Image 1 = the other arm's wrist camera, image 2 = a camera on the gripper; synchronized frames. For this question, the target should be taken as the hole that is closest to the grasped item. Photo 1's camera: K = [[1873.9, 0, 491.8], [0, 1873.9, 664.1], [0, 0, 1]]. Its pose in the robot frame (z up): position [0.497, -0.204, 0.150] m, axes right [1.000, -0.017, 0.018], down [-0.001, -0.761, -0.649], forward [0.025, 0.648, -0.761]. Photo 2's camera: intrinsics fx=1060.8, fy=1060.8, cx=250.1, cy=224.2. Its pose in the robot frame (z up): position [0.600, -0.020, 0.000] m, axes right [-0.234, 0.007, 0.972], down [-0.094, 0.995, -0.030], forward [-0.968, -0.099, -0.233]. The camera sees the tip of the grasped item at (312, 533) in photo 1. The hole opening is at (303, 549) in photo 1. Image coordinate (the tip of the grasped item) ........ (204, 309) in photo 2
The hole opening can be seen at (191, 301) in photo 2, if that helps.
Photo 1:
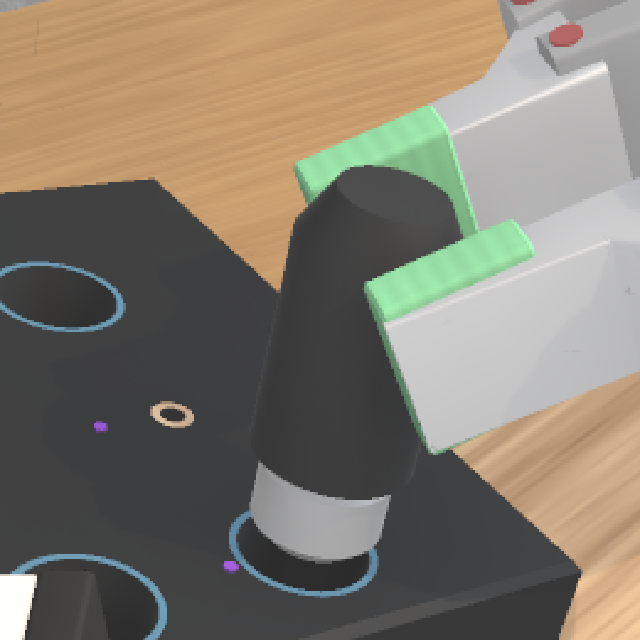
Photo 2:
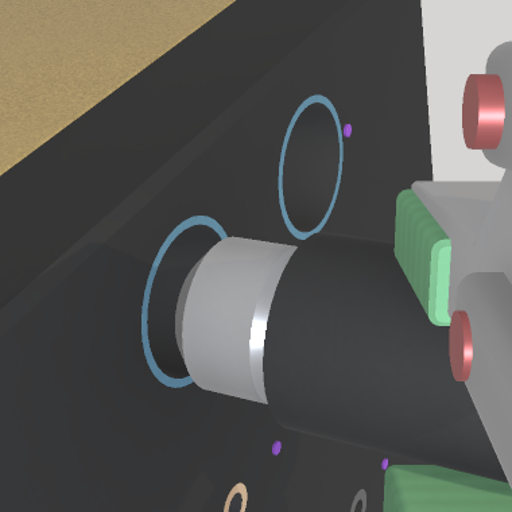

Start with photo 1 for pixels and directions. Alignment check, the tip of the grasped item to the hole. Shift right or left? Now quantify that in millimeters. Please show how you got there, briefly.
Tip at (312, 533), hole at (303, 549)
Gap along the axis ≈ 2.4 mm
Pushed straight in, it lands at (308, 547)
Its miss has a component of 4.3 px right
Scale that way ≈ 7.27 px/mm
Offset = 4.3 / 7.27 = 0.6 mm
Answer: 0.6 mm left
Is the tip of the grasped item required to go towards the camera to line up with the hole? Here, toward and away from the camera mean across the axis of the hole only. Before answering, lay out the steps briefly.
Photo 1: tip at (312, 533), hole at (303, 549)
Photo 2: tip at (204, 309), hole at (191, 301)
Let g be the gap along the axis, d the offset away from photo 1's camera, and s the offset to the right in photo 1
s ≈ 0.6 mm
In photo 1 it looks 2.3 mm out along the axis: 0.82 g + 0.58 d = 2.3
In photo 2 it looks 0.7 mm across the axis (down is positive): 1.0 d - 0.05 s = 0.7
Solving: g = 2.3 mm, d = 0.7 mm
Answer: yes
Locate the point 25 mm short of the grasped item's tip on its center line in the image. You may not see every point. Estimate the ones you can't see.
(349, 379)
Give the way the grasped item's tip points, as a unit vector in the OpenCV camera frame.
[-0.25, 0.76, 0.60]
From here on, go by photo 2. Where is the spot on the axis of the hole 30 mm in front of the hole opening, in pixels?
(428, 347)
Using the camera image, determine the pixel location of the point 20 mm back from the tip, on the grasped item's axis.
(359, 339)
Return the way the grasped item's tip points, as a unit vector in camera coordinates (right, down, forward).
[-0.87, -0.13, 0.47]
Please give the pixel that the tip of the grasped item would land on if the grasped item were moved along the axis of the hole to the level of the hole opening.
(187, 306)
